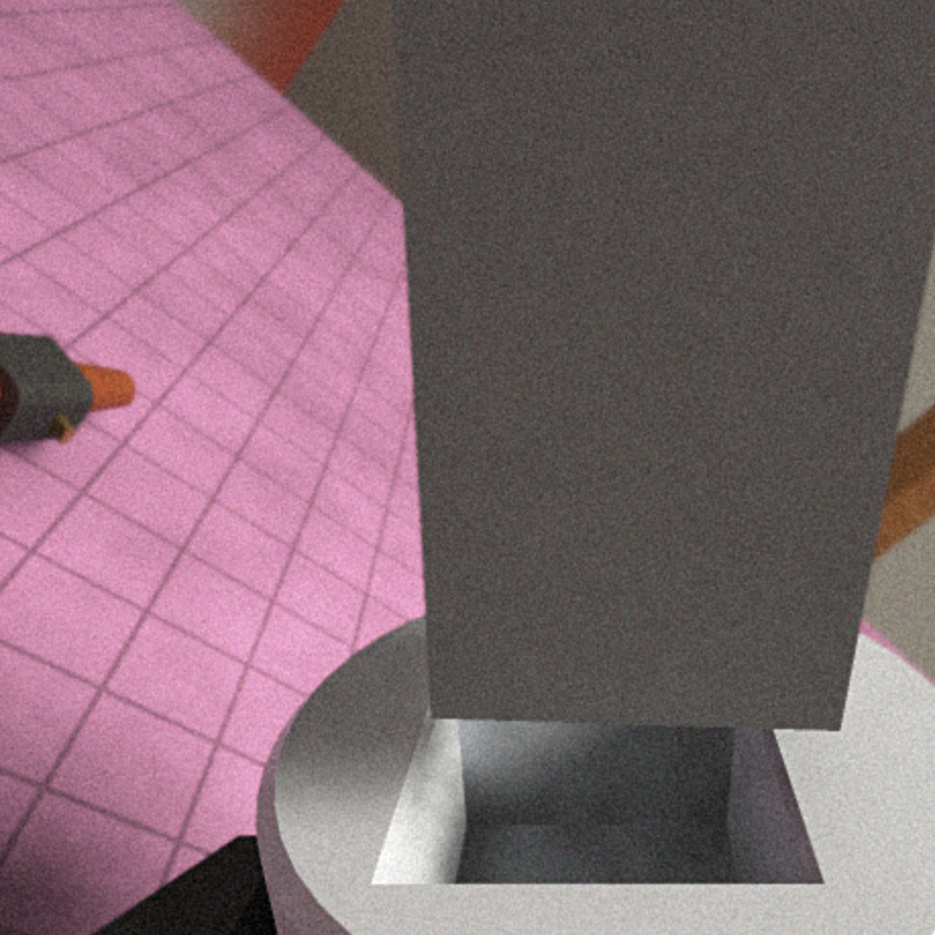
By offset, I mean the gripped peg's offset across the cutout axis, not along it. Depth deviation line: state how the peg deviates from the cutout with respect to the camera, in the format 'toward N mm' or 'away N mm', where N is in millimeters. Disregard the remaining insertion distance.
away 6 mm
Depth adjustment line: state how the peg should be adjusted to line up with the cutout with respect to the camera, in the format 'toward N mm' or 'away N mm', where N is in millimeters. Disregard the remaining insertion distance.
toward 6 mm
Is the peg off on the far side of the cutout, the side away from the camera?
Yes
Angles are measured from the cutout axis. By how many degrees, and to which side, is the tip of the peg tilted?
2.1° to the left
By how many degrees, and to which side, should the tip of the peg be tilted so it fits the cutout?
2.1° to the right
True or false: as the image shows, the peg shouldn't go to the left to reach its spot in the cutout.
False
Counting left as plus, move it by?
3 mm
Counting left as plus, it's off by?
-3 mm
